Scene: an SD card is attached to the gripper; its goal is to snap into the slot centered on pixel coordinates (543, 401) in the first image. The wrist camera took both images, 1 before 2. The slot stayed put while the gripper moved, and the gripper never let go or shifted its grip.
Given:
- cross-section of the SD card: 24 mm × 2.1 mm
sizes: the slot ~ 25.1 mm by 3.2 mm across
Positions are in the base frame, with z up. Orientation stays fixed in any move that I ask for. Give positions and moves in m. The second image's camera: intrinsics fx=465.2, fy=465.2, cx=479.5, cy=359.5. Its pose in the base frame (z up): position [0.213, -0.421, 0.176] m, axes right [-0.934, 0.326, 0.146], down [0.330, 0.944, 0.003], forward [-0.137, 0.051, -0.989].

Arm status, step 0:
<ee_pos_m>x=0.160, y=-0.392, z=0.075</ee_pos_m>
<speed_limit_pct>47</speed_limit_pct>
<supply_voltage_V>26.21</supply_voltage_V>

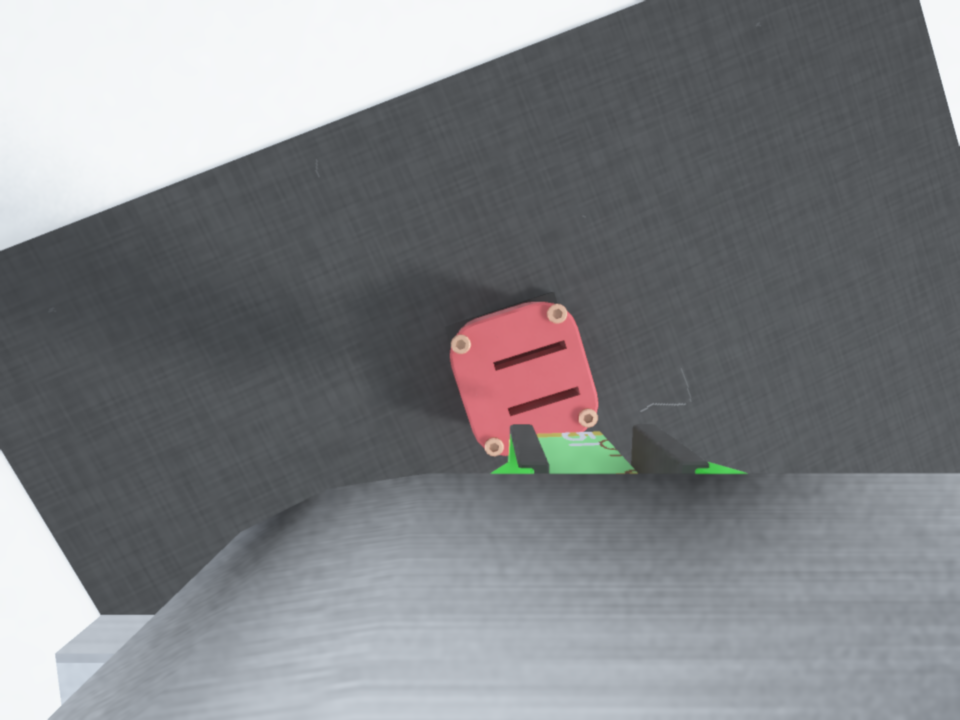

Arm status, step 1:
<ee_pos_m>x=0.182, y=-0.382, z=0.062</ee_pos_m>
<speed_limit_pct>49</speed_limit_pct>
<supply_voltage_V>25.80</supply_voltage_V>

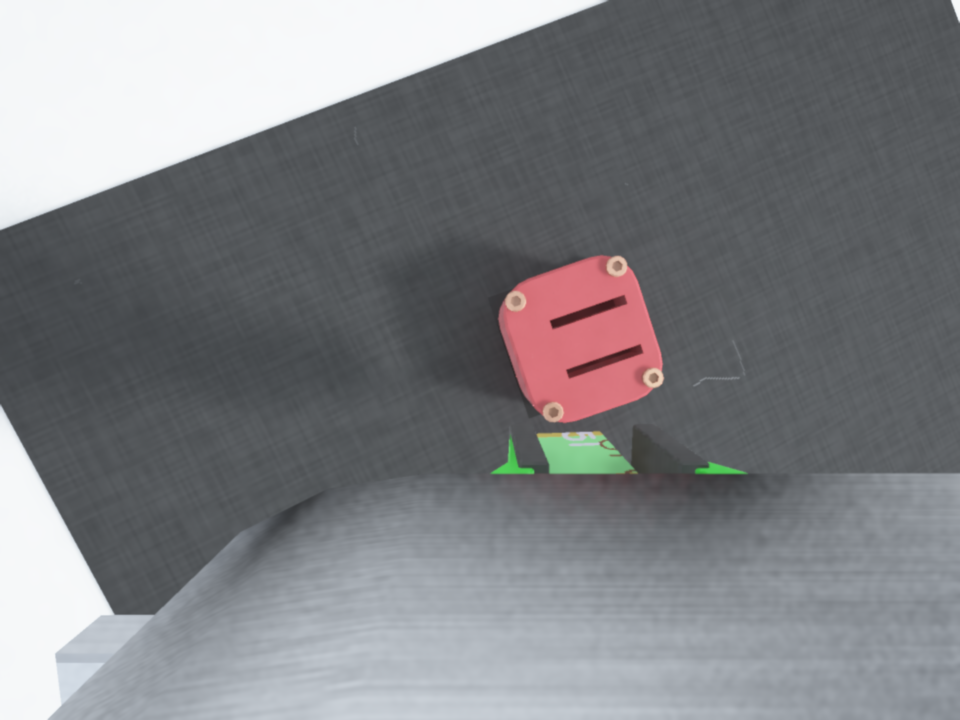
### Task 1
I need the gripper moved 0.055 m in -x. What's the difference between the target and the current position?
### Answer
x=-0.055, y=0.000, z=0.000
